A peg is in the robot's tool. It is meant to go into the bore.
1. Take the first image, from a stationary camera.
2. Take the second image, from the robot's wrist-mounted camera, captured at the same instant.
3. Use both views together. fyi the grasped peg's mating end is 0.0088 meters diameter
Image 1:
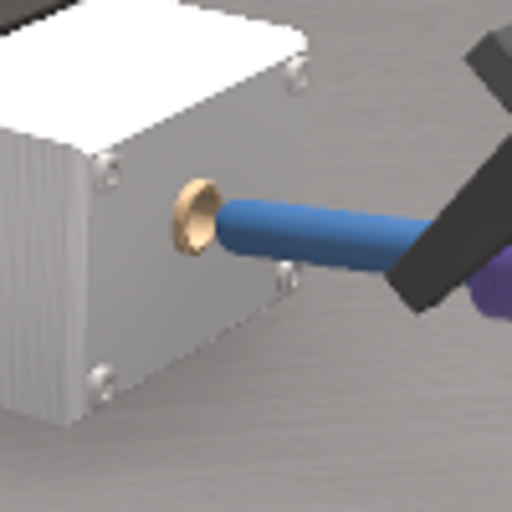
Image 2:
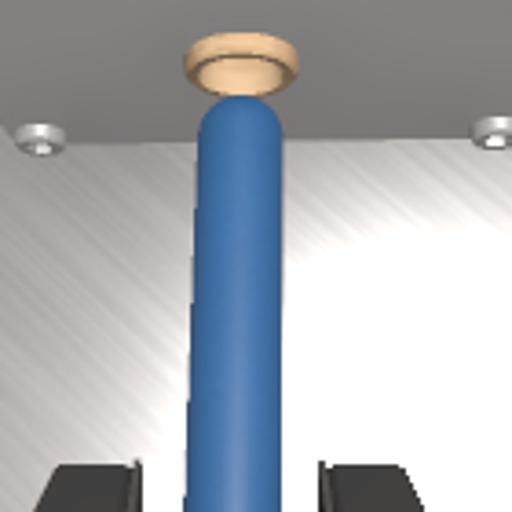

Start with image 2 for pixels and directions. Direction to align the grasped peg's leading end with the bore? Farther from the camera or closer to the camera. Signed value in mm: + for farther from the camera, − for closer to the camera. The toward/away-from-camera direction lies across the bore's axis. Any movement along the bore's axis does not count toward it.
-0.1

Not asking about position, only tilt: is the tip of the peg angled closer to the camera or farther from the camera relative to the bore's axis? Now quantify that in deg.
Farther, 7.2°

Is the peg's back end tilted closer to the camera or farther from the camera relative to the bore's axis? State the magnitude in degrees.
Closer, 7.2°

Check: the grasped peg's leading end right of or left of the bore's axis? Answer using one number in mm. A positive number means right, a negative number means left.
0.0
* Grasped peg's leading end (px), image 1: (218, 223)
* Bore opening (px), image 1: (203, 219)
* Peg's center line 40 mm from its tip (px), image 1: (449, 253)
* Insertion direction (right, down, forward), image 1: [-0.79, -0.18, 0.58]
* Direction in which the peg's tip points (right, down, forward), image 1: [-0.78, -0.06, 0.62]
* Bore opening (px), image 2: (241, 77)
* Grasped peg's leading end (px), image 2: (241, 102)
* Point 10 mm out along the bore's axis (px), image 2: (241, 167)
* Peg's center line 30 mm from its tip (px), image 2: (235, 383)
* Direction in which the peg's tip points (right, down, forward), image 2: [0.02, -0.91, 0.41]
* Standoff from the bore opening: 2.8 mm
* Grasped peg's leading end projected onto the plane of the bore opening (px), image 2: (241, 77)
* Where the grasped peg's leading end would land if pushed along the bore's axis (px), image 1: (203, 219)

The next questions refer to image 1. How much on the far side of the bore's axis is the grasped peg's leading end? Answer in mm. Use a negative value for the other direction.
0.0

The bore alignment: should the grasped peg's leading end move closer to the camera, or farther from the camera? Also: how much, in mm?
0.0 mm
